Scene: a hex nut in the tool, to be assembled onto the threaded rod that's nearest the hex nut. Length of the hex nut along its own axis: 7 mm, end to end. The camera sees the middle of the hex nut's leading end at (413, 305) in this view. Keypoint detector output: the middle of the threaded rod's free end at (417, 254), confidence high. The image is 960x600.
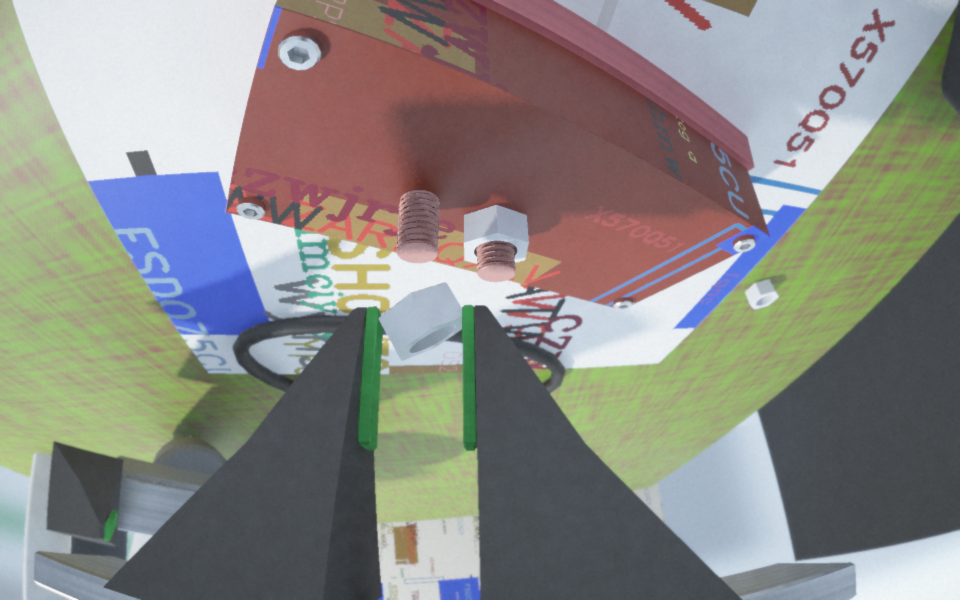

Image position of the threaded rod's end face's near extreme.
(417, 244)

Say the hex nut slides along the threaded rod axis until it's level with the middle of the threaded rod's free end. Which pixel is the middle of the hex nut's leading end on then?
(416, 250)

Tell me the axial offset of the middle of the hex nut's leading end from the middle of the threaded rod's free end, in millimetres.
10.7

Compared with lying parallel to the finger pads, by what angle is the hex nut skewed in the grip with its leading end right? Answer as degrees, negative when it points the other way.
-29

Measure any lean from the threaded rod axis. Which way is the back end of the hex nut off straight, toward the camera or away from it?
Away from the camera, by 3°.

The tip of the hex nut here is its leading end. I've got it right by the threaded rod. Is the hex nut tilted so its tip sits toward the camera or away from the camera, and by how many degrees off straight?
Tip toward the camera, 3°

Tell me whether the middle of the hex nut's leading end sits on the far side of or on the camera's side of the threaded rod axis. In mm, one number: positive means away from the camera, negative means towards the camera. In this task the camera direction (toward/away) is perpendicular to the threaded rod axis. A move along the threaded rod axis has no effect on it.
-1.3

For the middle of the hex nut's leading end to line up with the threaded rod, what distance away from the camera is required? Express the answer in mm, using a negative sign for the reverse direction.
+1.3

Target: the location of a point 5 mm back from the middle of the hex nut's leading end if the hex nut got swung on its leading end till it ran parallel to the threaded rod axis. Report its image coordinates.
(412, 332)

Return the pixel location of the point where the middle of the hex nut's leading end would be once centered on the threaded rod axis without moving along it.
(415, 308)

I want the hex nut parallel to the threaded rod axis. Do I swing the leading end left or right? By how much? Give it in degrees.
30° right

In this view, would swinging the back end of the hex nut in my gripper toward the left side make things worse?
No
